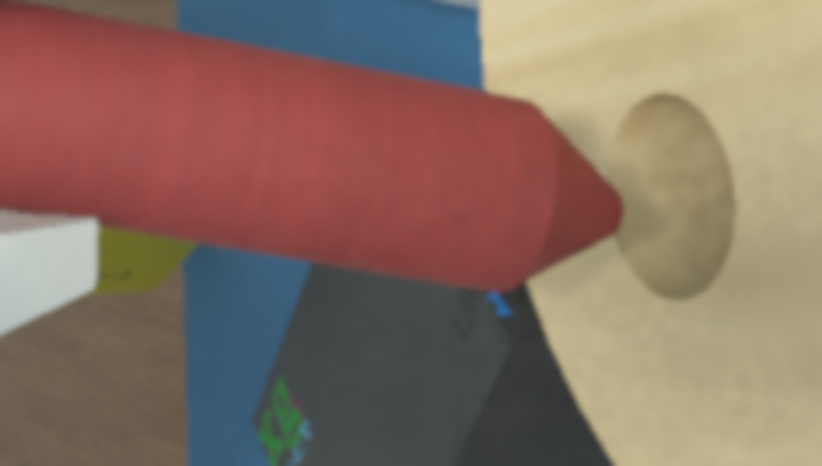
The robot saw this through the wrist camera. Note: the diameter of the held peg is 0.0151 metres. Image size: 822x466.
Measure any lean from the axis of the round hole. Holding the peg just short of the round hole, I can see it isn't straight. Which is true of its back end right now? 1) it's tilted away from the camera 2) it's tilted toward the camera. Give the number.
1
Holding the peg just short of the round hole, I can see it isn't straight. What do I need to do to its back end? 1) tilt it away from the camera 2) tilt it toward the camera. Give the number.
2
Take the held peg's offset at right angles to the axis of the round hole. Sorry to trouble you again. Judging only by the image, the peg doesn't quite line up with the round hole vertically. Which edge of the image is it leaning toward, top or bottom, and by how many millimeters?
Bottom, 1.2 mm
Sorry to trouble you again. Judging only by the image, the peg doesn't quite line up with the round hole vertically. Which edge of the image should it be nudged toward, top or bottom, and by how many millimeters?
Top, 1.2 mm
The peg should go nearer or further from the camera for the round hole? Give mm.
Further, 1.5 mm.
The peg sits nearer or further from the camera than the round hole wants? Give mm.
Nearer, 1.5 mm.
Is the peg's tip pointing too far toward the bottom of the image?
Yes
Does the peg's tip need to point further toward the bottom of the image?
No
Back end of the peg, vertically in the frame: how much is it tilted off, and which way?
12°, up
